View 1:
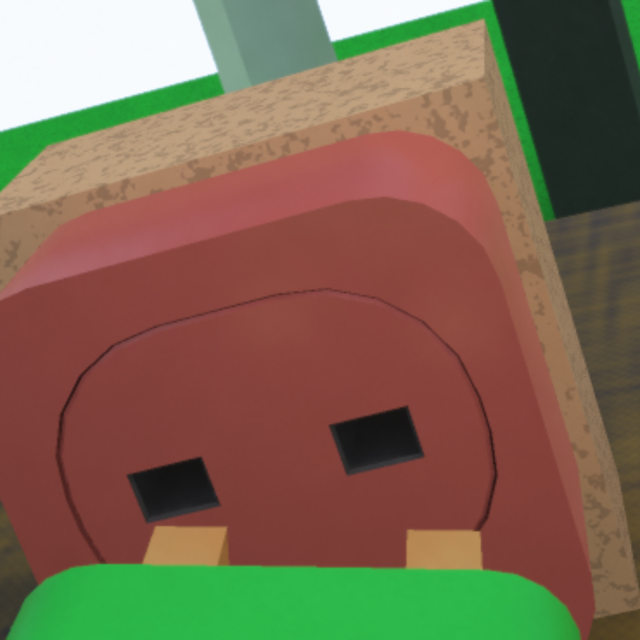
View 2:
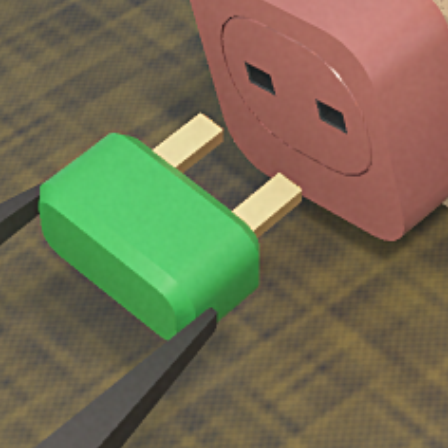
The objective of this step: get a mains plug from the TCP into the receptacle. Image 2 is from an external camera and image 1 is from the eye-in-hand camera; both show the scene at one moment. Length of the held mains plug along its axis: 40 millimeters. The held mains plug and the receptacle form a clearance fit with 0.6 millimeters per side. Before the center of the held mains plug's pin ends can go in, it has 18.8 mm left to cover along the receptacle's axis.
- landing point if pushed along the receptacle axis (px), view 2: (318, 106)
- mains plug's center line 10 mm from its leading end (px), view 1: (308, 614)
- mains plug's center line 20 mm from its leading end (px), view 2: (181, 213)
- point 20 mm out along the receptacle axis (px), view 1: (241, 582)

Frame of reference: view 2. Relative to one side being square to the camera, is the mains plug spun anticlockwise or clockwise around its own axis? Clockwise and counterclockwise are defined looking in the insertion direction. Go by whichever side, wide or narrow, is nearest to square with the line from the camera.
anticlockwise
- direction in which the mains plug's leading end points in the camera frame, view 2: [0.58, -0.57, 0.58]
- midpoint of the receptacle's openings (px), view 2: (295, 97)

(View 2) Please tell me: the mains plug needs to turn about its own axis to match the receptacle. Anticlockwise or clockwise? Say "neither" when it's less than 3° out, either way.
anticlockwise

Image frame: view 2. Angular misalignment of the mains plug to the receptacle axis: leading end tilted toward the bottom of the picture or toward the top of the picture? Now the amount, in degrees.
2° up
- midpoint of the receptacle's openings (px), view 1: (274, 466)

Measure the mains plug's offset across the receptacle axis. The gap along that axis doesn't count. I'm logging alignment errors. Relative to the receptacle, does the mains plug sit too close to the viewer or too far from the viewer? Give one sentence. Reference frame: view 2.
It sits too close to the viewer.

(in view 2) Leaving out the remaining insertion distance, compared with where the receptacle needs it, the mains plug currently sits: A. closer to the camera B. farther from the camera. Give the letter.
A
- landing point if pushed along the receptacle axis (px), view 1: (339, 439)

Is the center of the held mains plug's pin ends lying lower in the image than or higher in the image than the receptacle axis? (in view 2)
lower
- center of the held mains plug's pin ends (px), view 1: (317, 545)
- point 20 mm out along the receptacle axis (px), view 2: (225, 149)
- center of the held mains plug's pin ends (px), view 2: (252, 155)

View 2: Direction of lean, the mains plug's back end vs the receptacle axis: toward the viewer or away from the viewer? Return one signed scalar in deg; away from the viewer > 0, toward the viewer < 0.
-1

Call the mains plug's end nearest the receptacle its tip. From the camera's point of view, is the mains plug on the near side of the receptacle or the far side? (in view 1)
The near side.

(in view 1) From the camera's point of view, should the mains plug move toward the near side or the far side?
Toward the far side.

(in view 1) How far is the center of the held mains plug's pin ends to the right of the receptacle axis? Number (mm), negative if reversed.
5.8

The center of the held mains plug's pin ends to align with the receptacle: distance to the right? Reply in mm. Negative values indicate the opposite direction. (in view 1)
-5.8
